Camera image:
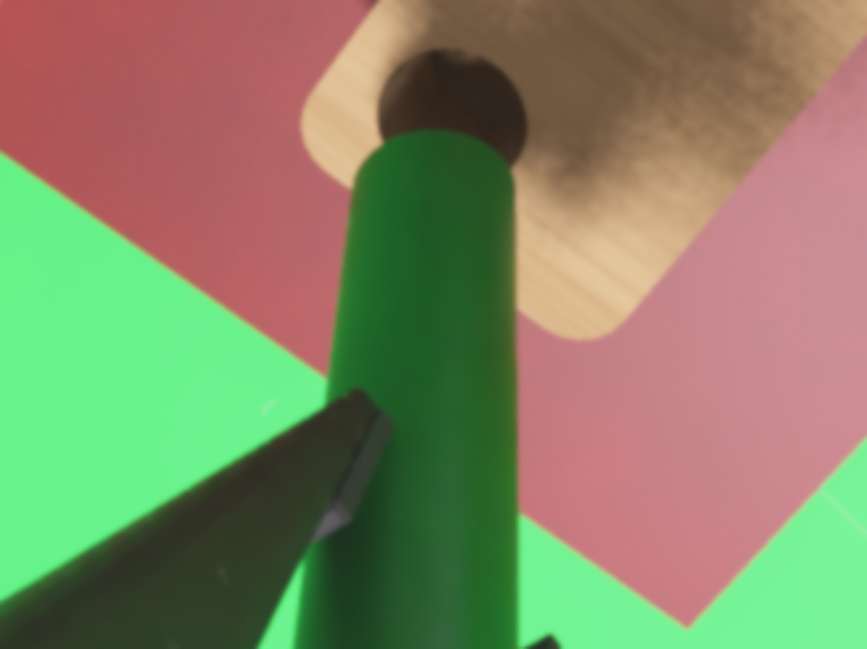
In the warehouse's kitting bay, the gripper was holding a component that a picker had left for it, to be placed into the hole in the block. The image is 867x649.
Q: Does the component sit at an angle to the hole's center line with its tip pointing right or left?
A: left

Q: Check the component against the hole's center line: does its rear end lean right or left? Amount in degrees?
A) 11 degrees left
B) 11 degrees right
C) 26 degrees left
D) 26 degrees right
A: B

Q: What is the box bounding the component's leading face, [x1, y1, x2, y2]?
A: [352, 130, 516, 253]

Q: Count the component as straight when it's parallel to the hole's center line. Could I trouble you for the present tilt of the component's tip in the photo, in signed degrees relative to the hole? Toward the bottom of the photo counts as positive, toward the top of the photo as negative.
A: -19°

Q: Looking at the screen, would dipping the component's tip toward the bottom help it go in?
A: Yes

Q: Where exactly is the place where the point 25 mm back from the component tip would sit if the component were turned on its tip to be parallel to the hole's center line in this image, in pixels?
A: [360, 295]

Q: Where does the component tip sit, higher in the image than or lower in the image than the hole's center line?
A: lower

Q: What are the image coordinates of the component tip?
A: [434, 193]

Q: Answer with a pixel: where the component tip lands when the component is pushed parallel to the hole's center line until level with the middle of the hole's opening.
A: [463, 153]

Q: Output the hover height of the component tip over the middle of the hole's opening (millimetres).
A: 12.3

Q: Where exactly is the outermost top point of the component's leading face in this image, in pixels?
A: [427, 130]

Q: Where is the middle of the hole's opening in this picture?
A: [451, 121]
